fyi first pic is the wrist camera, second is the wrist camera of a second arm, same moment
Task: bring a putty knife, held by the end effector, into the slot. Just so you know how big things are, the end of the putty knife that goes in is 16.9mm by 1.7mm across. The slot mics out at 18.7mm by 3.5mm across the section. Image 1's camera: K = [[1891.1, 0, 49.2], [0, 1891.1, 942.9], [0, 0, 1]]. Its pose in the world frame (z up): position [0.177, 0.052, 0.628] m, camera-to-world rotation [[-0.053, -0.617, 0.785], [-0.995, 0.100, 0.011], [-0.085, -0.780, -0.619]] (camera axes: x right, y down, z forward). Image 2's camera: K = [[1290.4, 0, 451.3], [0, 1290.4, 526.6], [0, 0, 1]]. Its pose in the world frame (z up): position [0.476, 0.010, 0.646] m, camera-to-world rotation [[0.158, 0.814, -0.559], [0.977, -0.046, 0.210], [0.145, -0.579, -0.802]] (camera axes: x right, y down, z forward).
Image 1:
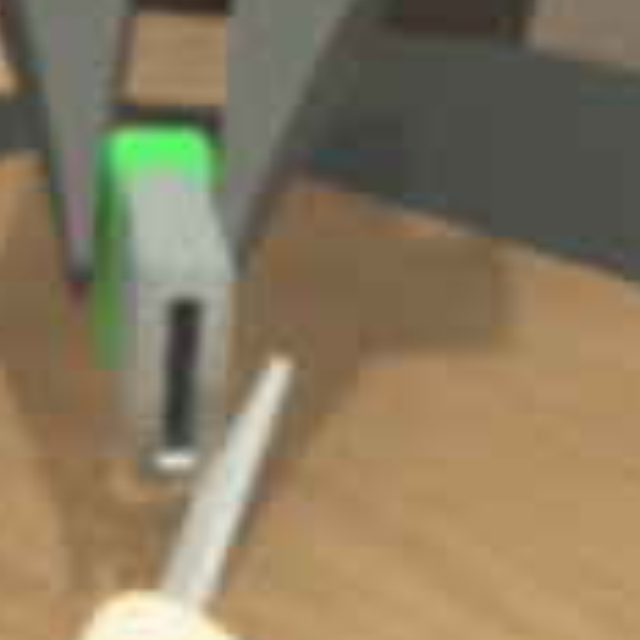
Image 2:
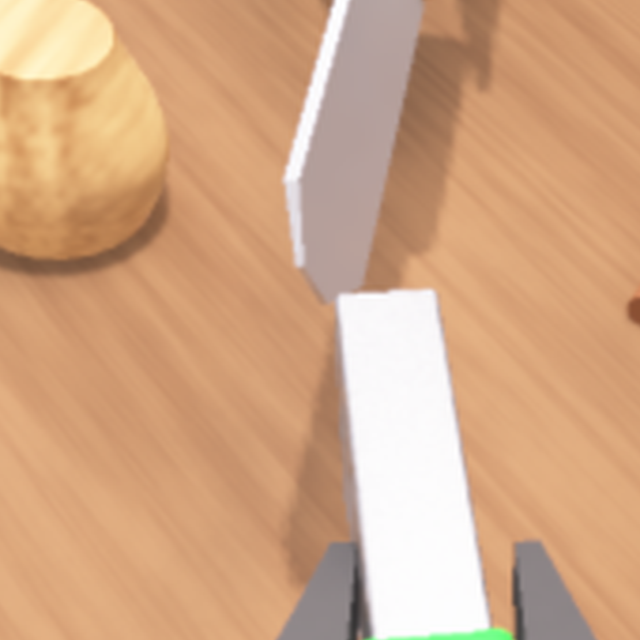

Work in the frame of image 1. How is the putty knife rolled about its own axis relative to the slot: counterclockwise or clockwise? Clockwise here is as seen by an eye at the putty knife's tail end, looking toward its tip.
clockwise
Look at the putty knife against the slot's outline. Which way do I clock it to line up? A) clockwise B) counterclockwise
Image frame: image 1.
B
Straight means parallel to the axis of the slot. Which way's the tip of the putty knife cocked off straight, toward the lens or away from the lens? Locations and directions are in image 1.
Away
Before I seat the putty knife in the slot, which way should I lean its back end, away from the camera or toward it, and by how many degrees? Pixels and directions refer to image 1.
Away from the camera, by 4 degrees.
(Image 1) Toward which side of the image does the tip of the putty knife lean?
Right
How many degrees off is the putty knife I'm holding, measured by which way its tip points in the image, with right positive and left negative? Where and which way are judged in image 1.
13°
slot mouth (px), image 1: (180, 381)
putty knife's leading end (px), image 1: (254, 401)
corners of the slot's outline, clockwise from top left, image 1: (169, 299), (201, 300), (191, 459), (161, 459)
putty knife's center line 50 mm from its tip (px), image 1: (175, 608)
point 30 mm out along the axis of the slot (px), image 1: (203, 491)
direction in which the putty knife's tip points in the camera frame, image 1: [0.22, -0.59, 0.78]
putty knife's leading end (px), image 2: (312, 286)
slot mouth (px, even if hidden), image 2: (385, 377)
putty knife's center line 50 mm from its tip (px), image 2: (380, 14)
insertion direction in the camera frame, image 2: [0.13, 0.82, -0.55]
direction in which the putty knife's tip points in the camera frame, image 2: [-0.12, 0.82, -0.56]
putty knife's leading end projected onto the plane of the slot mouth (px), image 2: (319, 367)
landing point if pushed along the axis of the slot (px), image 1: (243, 362)
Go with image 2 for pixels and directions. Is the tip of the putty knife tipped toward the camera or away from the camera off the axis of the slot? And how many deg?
toward, 1 degree
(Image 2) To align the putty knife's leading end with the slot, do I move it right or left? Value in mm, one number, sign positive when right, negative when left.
6.8
